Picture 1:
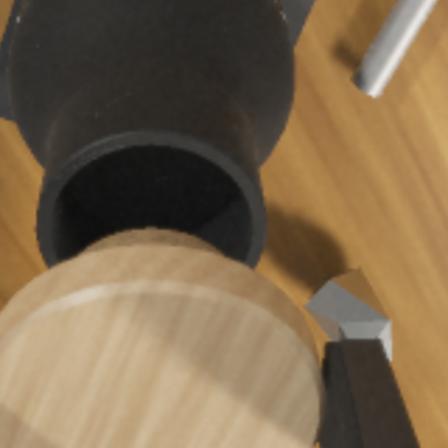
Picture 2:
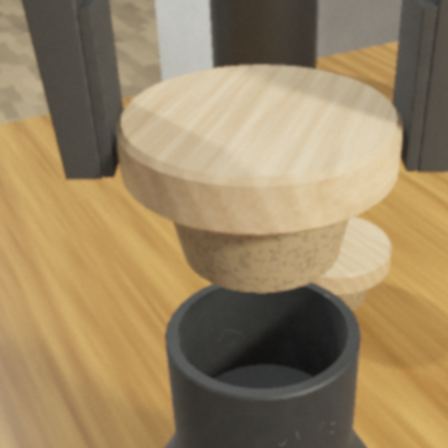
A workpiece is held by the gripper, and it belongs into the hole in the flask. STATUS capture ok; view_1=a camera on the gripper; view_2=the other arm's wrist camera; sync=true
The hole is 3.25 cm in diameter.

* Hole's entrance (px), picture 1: [151, 232]
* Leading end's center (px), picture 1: [151, 305]
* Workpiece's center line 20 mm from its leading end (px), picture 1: [151, 398]
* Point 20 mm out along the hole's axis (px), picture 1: [151, 309]
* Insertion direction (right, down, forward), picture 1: [0.00, -0.34, 0.94]
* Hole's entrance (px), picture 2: [262, 329]
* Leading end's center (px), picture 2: [261, 245]
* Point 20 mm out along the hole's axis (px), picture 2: [261, 240]
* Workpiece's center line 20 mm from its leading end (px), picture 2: [259, 141]
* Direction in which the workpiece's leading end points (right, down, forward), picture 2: [0.00, 0.82, 0.58]
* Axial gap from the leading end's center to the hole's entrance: 19.0 mm
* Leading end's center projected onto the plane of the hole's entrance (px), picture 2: [262, 329]
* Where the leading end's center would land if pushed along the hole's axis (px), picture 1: [151, 233]
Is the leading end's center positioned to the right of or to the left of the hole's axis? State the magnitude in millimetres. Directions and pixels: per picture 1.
0.0 mm
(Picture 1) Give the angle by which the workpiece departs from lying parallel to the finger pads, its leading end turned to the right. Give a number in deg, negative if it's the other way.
+0.1
